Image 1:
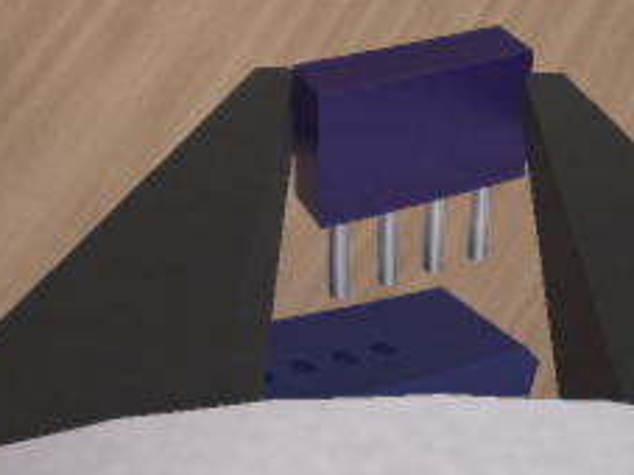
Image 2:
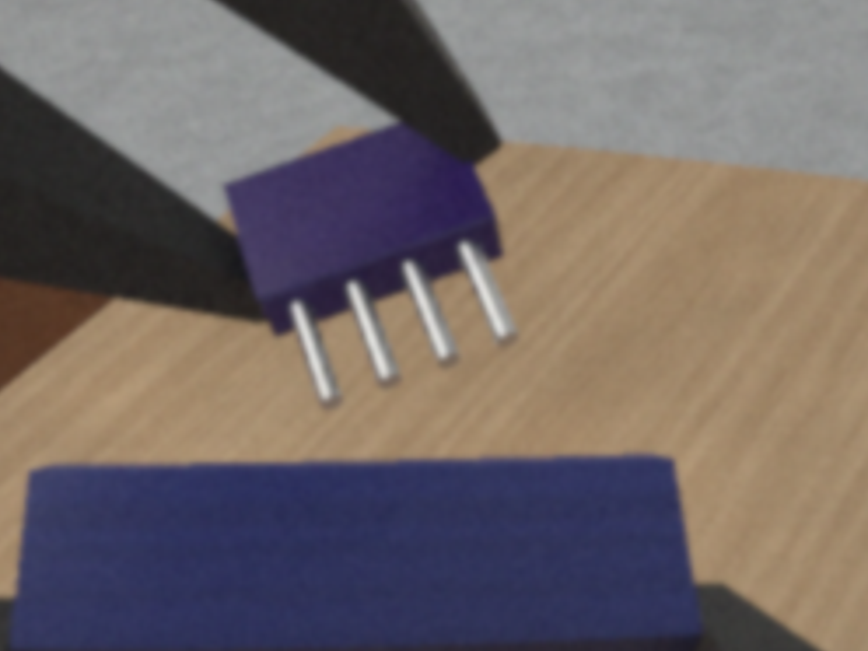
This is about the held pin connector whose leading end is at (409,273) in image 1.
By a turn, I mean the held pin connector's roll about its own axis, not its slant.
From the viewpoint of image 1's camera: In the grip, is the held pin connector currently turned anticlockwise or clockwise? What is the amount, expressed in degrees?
27° anticlockwise
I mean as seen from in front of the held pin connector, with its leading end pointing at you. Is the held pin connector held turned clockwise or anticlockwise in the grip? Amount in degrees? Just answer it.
27° clockwise
